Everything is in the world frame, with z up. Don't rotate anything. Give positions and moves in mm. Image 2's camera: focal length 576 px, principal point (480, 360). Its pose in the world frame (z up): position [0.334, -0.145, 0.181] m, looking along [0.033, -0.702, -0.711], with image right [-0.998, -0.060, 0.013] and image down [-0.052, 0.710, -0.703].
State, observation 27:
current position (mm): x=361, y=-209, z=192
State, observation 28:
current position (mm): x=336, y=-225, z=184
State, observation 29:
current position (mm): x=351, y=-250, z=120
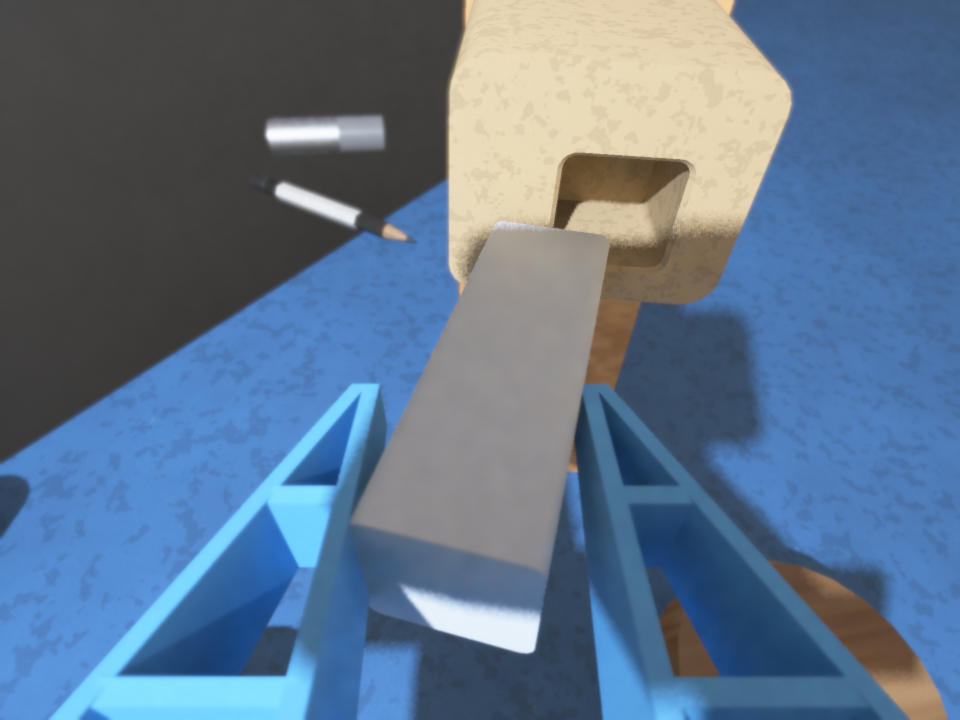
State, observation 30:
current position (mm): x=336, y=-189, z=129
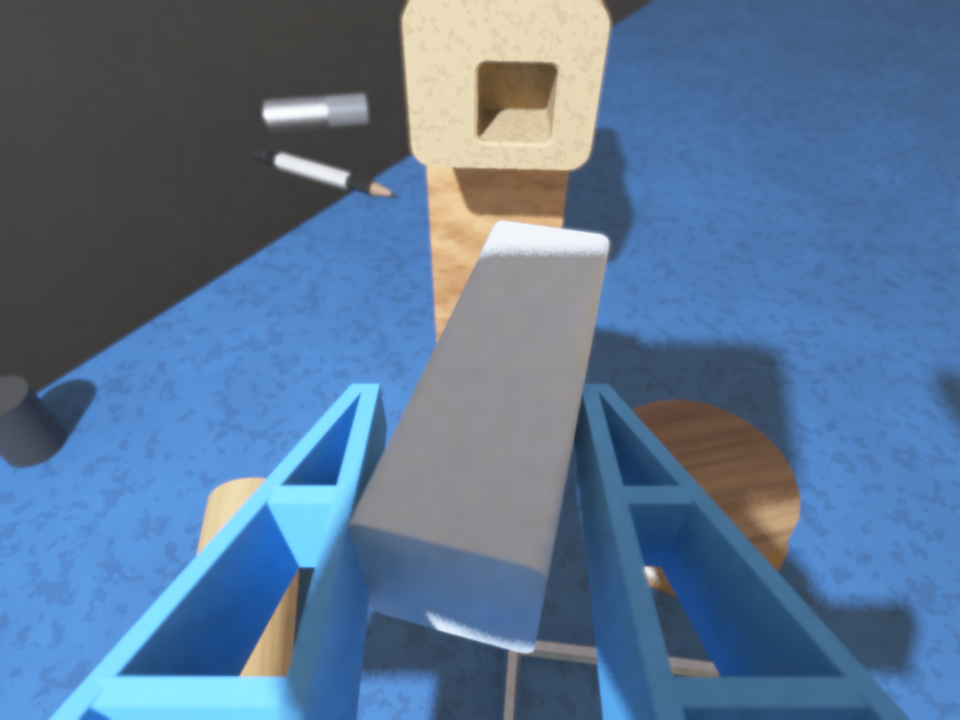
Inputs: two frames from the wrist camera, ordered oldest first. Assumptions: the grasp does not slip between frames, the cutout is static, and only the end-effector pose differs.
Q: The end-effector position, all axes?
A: x=336, y=-189, z=129
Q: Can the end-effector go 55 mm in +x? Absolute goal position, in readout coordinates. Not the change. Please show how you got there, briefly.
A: Now at x=336, y=-189, z=129
Move by x=55, y=0, z=0
x: 336 + 55 = 391
y: -189 + 0 = -189
z: 129 + 0 = 129
Final answer: x=391, y=-189, z=129
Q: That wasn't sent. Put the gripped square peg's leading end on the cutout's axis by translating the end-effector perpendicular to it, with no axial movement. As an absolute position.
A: x=340, y=-189, z=130
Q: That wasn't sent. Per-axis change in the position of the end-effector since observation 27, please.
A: x=-25, y=20, z=-63
